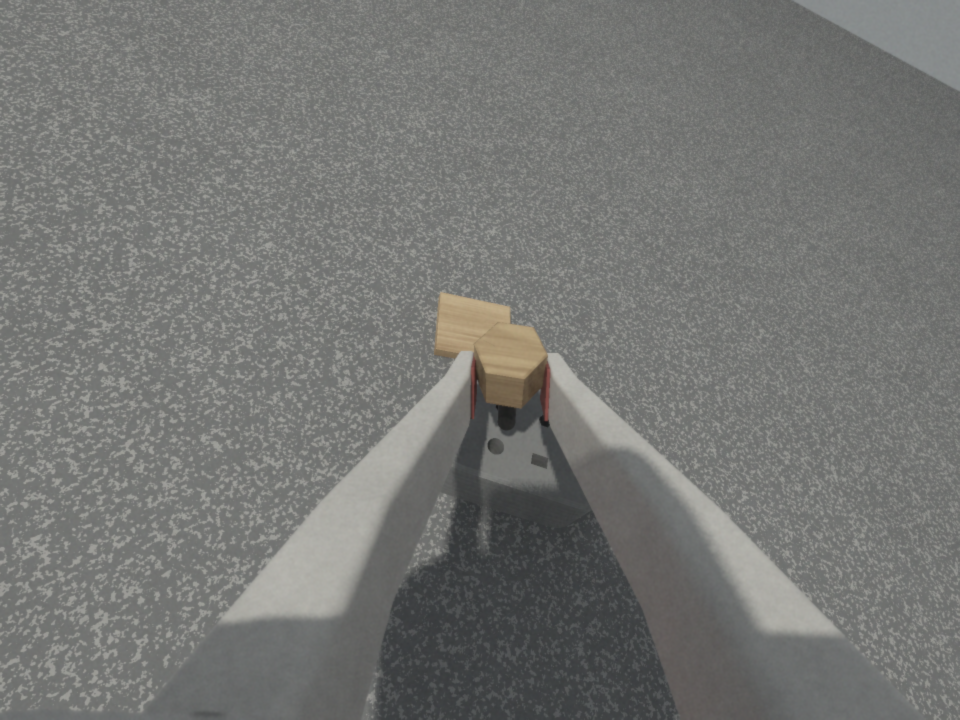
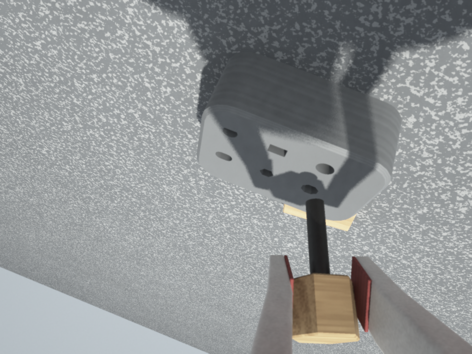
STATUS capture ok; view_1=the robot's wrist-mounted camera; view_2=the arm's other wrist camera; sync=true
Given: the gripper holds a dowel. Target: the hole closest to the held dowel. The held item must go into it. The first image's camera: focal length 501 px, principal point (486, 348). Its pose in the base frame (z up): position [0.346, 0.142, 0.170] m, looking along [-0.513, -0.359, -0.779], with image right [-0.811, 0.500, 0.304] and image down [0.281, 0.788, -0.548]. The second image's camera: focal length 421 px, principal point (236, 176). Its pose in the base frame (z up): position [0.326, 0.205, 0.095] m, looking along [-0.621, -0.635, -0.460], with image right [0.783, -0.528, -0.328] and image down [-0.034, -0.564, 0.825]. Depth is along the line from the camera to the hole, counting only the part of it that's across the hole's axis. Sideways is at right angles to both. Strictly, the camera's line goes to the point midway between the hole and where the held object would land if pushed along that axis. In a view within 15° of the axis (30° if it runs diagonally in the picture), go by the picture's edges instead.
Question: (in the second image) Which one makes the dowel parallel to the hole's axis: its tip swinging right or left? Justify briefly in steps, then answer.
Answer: Tip at (314, 202)
30 mm back along its center line: (322, 302)
If it were straight, that would be at (288, 295)
The difference has a component of 34.7 px right
At about 3.75 px/mm, that's 34.7 / 3.75 = 9.3 mm
Its tail end leans asin(9.3 / 30) = 18° that way, so its tip points left
=> Right

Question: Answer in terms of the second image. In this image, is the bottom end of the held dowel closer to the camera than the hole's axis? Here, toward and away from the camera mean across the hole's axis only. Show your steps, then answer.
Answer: The second image: tip at (314, 202), hole at (324, 169)
The first image: tip at (506, 422), hole at (495, 446)
Let g be the gap along the axis, d the offset away from the second image's camera, and s the offset to the right in the second image
s ≈ -0.2 mm
In the second image it looks 10.7 mm out along the axis: 0.85 g + 0.53 d = 10.7
In the first image it looks -2.1 mm across the axis (right is positive): -0.58 d - 0.81 s = -2.1
Solving: g = 10.2 mm, d = 3.9 mm
=> No

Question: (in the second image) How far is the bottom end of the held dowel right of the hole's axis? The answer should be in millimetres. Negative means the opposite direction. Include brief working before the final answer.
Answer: Tip at (314, 202), hole at (324, 169)
Gap along the axis ≈ 10.2 mm
Pushed straight in, it lands at (322, 175)
Its miss has a component of 0.7 px left
Scale that way ≈ 3.24 px/mm
Offset = 0.7 / 3.24 = 0.2 mm
=> -0.2

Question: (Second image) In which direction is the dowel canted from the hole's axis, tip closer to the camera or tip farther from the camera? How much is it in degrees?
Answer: 2° closer
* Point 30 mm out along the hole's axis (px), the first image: (529, 404)
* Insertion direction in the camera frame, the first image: [-0.30, 0.55, 0.78]
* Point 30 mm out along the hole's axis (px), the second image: (299, 257)
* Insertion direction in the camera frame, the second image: [0.33, -0.82, 0.46]
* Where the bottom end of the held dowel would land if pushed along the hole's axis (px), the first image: (496, 435)

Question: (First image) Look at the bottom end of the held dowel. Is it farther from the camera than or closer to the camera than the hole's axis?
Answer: Farther

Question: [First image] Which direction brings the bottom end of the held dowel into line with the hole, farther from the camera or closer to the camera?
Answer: Closer

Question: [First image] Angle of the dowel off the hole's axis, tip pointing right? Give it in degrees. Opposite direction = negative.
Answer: 16
